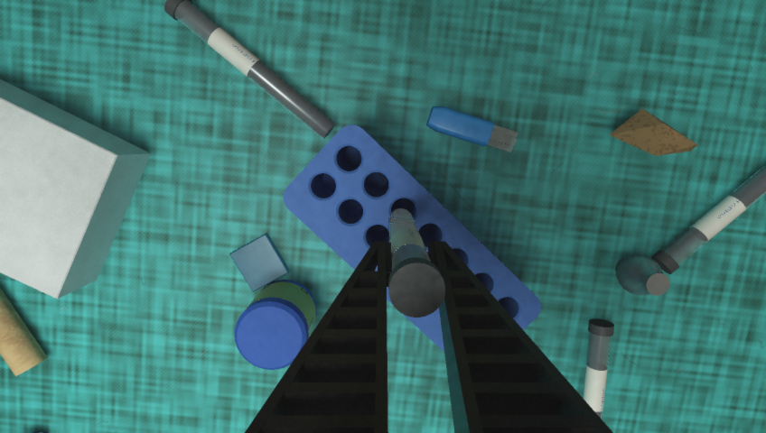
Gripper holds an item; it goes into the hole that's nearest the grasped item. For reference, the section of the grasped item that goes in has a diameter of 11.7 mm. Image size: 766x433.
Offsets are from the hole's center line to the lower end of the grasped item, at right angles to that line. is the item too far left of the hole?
yes
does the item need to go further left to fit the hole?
no
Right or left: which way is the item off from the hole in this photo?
It's off to the left.
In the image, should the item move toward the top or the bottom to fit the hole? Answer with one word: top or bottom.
top
